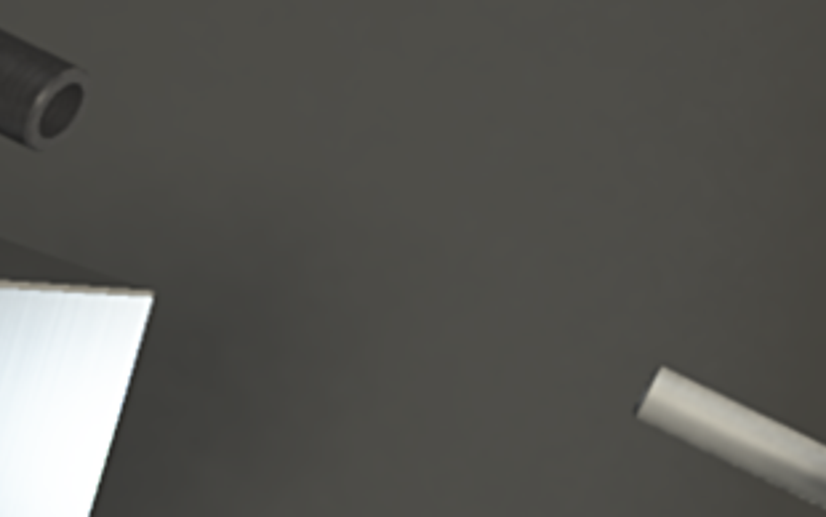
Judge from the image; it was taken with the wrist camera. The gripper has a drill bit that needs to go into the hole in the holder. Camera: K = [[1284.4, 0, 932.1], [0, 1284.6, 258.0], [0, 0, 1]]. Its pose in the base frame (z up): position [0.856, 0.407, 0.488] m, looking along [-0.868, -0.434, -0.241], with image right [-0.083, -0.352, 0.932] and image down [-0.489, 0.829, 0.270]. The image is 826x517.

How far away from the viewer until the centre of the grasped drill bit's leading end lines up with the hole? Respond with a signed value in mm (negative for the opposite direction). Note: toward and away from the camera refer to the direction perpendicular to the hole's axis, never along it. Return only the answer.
-0.1
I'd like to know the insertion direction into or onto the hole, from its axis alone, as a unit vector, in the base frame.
[0.43, 0.00, -0.90]
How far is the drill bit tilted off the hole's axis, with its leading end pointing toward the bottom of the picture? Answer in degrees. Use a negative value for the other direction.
0
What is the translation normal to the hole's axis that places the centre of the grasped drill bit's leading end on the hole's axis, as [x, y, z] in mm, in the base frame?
[0.1, 0.1, 0.1]
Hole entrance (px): [61, 110]
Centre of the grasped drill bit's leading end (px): [643, 389]
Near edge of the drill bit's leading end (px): [643, 389]
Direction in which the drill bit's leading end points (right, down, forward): [-0.87, -0.46, -0.17]
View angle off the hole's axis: 66°
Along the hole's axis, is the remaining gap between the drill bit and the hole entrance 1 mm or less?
No
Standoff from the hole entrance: 80.5 mm
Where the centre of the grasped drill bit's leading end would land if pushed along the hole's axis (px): [62, 110]
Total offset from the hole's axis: 0.1 mm
